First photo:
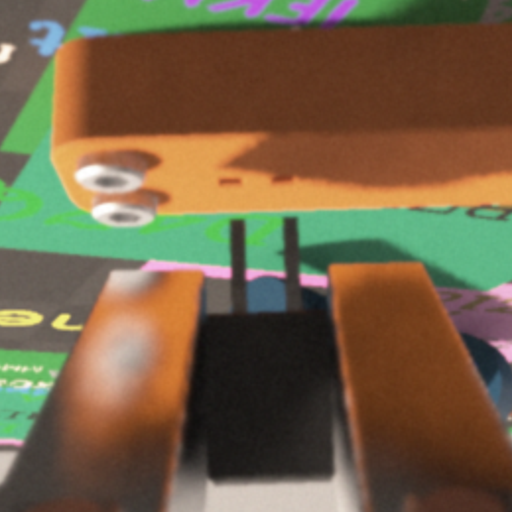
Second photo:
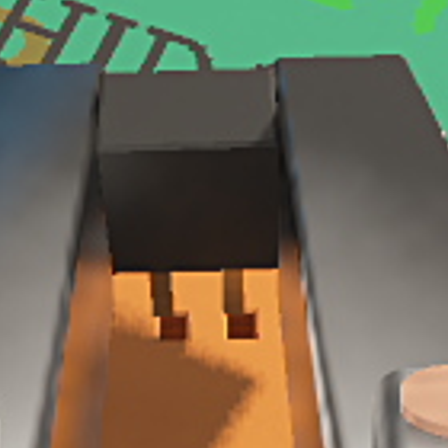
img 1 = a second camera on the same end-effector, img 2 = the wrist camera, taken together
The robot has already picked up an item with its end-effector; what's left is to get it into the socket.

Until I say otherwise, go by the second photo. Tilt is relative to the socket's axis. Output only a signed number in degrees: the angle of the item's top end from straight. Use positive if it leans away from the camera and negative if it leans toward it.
2.7
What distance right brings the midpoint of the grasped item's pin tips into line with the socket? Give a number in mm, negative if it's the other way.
0.5
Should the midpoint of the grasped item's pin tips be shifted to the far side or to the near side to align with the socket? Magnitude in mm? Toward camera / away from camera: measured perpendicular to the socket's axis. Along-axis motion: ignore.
far side, 0.6 mm
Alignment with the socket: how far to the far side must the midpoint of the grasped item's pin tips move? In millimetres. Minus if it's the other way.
0.6
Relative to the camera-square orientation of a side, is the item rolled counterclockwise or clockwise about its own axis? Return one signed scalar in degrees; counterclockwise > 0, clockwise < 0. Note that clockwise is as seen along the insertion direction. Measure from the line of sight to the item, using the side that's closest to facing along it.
-1.9
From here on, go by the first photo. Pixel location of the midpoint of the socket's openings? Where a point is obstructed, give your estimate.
[257, 181]
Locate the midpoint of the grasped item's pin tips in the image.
[263, 219]
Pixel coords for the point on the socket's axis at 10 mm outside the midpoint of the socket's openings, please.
[260, 281]
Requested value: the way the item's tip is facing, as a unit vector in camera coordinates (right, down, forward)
[-0.03, -0.93, 0.37]
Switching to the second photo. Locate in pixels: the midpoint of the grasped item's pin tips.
[198, 306]
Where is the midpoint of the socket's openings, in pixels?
[206, 325]
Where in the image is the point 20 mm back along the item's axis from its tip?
[189, 144]
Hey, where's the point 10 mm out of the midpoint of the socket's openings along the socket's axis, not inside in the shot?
[203, 258]
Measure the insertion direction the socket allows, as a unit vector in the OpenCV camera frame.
[0.03, 0.69, 0.72]
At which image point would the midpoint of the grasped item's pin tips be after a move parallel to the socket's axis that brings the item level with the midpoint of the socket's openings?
[199, 333]
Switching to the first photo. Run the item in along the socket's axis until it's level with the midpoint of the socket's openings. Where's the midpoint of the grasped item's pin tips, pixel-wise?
[262, 179]
